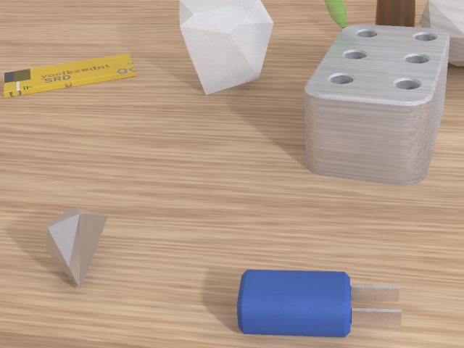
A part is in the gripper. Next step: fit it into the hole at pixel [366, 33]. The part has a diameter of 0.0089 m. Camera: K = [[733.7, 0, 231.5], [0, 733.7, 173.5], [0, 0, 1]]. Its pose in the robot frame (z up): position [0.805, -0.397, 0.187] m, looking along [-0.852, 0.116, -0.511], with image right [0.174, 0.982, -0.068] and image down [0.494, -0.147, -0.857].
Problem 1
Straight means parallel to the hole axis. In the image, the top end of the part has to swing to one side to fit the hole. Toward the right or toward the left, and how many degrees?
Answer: Toward the right, 21°

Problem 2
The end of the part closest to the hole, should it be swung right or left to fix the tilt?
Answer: It should be swung left.

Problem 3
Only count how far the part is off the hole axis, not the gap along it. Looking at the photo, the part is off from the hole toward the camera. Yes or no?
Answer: No

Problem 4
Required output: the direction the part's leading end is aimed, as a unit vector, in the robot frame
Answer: [0.22, 0.31, -0.92]

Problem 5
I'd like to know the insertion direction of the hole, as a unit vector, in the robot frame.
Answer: [0.00, 0.00, -1.00]

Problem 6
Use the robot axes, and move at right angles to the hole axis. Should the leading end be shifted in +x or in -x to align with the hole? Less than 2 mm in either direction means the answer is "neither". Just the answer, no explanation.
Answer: +x

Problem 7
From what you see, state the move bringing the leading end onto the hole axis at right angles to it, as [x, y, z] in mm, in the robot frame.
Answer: [7.3, 10.8, 0.0]

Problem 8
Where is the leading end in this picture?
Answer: (343, 27)

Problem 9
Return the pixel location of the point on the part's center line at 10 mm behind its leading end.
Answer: (337, 10)

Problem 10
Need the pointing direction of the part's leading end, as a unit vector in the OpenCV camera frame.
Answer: [0.41, 0.86, 0.32]

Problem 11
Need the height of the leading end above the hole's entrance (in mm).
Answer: 2.1

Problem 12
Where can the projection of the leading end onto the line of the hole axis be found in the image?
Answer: (366, 29)

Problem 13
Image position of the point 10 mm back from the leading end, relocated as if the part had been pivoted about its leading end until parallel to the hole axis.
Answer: (344, 10)
